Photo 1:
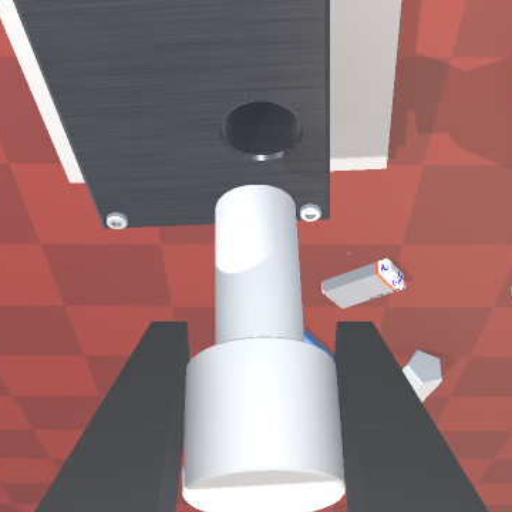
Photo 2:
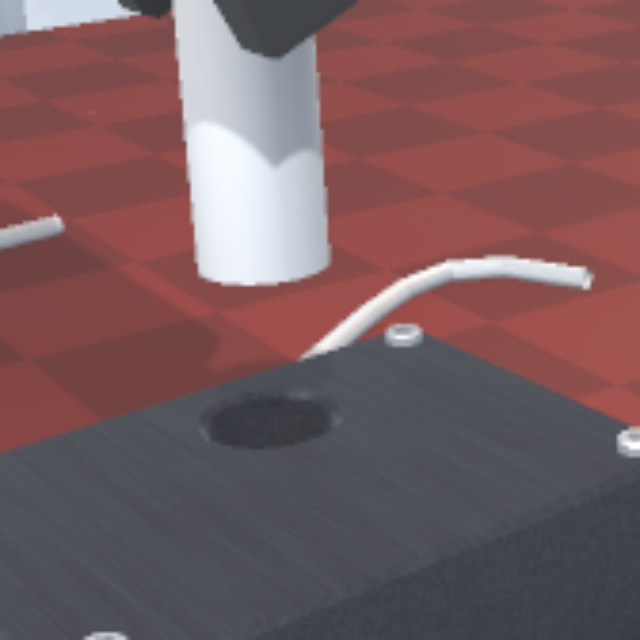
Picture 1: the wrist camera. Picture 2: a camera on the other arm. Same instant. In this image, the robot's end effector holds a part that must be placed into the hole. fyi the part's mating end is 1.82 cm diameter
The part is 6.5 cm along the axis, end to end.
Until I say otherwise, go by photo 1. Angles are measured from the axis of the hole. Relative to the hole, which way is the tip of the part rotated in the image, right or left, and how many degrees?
Left, 2 degrees

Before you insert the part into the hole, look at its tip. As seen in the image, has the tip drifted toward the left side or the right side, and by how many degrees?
The left side, 2 degrees

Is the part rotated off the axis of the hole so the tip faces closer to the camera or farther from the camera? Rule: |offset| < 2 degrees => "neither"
neither

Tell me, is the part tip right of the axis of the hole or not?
no

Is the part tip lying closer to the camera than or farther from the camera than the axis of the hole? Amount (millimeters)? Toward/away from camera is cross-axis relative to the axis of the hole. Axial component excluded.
0 mm
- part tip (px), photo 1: (255, 209)
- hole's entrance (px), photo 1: (261, 132)
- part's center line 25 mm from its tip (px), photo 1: (258, 304)
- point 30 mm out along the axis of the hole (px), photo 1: (261, 231)
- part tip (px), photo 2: (263, 264)
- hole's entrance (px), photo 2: (269, 417)
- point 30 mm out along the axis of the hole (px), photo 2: (253, 218)
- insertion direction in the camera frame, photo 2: [0.04, 0.93, 0.36]
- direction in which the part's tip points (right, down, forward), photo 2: [0.04, 0.94, 0.33]
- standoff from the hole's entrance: 24 mm
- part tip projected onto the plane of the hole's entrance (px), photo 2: (276, 419)
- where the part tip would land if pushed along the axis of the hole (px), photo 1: (256, 133)

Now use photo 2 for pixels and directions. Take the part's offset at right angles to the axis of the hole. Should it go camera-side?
No.

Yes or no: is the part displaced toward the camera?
Yes
